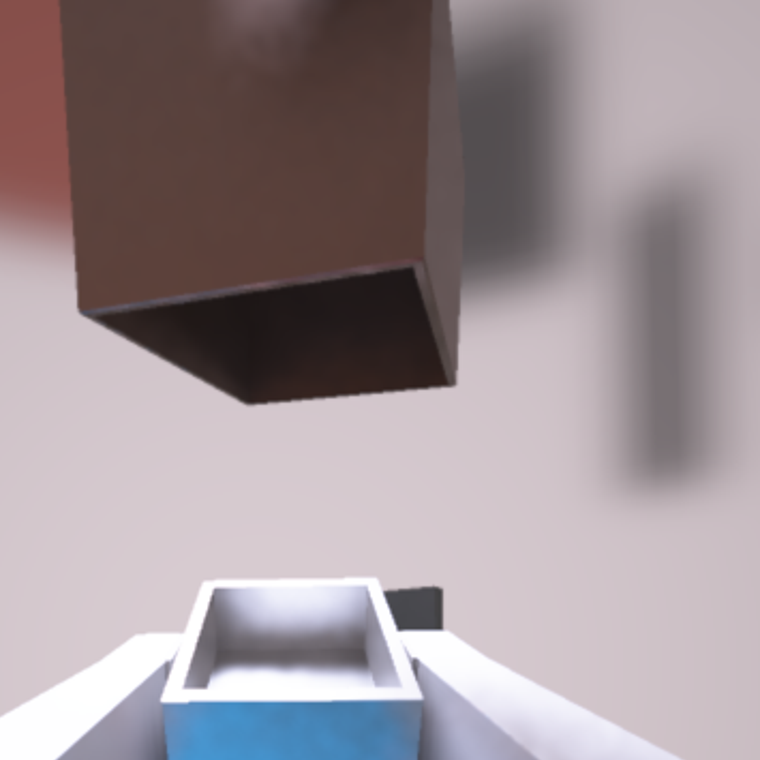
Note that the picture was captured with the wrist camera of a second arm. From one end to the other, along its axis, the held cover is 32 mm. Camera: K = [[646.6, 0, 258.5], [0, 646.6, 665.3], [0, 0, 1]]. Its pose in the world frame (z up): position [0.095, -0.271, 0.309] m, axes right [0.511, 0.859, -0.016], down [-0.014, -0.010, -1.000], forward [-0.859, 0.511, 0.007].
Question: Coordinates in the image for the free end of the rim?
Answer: (290, 627)
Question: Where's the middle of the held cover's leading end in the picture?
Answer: (305, 357)
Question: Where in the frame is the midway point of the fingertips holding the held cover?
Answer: (294, 177)
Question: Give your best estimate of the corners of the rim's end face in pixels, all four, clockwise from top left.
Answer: (204, 581), (376, 579), (422, 698), (161, 700)
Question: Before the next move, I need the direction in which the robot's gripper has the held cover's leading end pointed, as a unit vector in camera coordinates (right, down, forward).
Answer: [0.01, 0.98, 0.18]
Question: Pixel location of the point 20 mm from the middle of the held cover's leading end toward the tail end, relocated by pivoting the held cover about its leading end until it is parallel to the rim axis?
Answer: (305, 188)
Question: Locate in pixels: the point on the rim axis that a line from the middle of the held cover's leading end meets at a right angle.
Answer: (287, 358)
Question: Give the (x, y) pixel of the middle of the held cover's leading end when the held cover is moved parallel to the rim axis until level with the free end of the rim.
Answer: (305, 627)
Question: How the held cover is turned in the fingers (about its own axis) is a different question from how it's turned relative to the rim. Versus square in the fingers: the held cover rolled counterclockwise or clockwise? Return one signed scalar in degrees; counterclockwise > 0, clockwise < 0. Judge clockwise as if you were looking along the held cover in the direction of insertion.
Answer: -19
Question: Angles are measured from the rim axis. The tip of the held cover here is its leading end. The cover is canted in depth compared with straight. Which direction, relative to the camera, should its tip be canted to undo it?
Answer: Away from the camera
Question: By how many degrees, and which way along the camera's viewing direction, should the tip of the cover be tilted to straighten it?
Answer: 15° away from the camera
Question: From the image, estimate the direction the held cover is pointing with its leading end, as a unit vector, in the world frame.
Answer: [-0.16, 0.10, -0.98]
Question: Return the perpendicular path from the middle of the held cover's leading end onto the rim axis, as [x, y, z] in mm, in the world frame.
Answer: [-1.5, -2.1, 0.1]
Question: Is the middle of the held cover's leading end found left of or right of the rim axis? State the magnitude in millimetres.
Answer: 2.5 mm right
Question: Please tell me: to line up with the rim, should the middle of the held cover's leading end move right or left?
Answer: left
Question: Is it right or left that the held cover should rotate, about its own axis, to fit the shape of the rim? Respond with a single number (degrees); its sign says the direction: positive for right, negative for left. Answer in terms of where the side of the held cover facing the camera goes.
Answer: 17
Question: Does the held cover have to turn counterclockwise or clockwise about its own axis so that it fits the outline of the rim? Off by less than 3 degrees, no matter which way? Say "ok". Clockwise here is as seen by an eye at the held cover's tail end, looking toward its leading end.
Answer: counterclockwise
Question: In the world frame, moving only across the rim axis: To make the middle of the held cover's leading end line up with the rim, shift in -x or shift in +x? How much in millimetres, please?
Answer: 1.5 mm -x
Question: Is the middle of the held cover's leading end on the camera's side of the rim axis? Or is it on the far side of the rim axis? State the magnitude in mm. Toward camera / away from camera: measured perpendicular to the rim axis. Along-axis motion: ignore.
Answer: 0.1 mm to the camera's side
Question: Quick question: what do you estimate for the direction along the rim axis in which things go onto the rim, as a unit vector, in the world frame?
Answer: [-0.37, 0.24, -0.90]
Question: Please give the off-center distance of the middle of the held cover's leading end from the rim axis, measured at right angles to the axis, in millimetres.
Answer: 2.5
